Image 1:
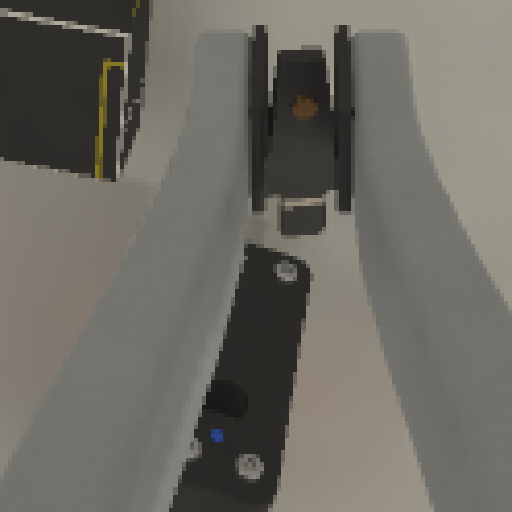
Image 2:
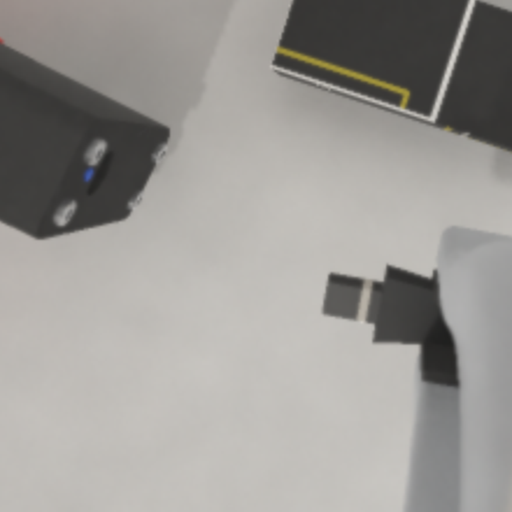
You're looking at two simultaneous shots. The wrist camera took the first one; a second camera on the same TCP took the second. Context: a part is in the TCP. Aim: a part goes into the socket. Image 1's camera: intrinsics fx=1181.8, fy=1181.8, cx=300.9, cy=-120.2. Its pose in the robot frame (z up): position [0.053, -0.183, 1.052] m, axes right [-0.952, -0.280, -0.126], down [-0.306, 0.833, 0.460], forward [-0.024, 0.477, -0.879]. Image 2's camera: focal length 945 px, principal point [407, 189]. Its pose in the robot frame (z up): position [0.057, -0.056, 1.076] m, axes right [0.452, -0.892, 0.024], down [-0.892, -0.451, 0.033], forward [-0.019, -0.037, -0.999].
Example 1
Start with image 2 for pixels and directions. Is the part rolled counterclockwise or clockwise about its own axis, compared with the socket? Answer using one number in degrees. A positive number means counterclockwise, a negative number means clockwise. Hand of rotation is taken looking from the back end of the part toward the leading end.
15.7
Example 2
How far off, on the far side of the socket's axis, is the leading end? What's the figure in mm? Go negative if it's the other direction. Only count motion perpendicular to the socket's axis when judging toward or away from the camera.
0.8
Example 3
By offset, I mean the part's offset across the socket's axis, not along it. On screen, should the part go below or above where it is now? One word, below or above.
above
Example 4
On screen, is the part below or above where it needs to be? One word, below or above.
below
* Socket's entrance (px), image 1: [224, 400]
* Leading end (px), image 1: [301, 226]
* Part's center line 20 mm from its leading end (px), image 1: [301, 118]
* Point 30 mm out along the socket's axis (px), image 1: [273, 276]
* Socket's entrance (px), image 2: [100, 173]
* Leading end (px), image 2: [325, 293]
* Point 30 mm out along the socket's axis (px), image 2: [268, 257]
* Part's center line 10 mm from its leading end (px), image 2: [386, 304]
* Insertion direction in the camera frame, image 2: [-0.89, -0.45, -0.04]
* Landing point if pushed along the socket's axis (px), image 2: [98, 179]
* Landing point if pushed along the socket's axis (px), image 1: [232, 399]
